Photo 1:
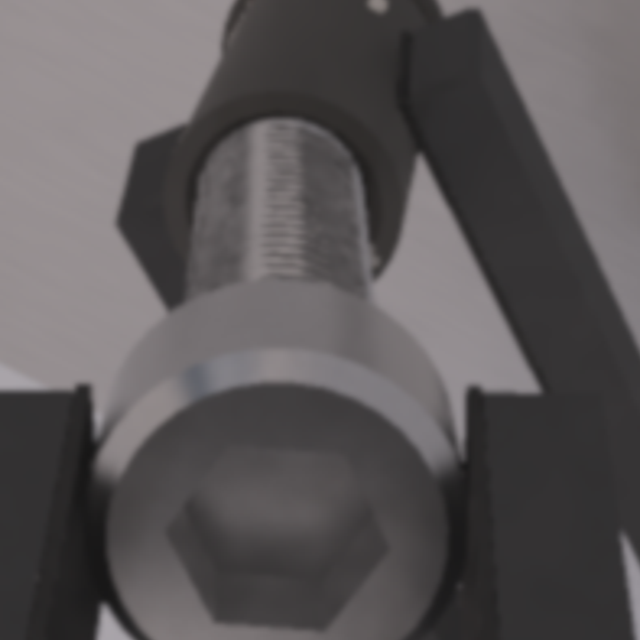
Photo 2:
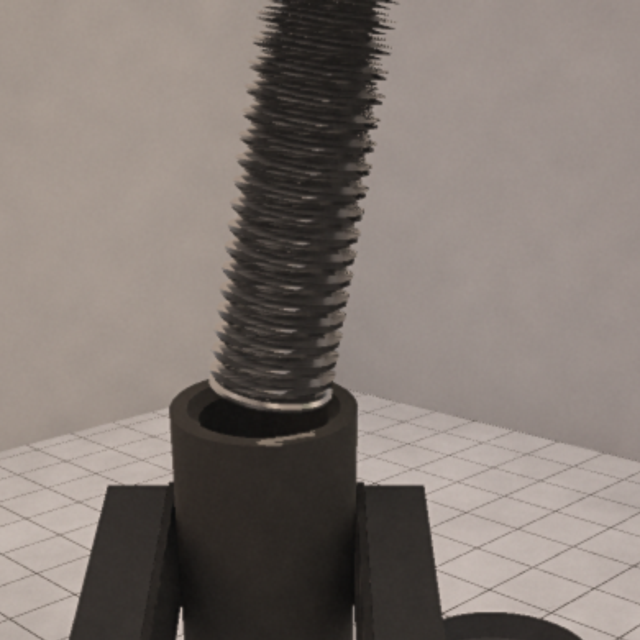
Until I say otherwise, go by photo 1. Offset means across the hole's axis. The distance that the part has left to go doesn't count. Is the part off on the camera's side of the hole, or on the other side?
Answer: the camera's side

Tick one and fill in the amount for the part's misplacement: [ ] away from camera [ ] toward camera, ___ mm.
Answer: Toward camera, 1.6 mm

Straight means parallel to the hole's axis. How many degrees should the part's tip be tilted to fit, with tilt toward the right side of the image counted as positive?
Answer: 5.3°

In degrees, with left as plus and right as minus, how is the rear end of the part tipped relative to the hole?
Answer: -5.3°

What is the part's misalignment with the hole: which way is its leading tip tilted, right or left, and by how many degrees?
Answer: Left, 5.3 degrees

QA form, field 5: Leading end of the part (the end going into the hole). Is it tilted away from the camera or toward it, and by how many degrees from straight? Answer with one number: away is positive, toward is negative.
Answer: 7.5°
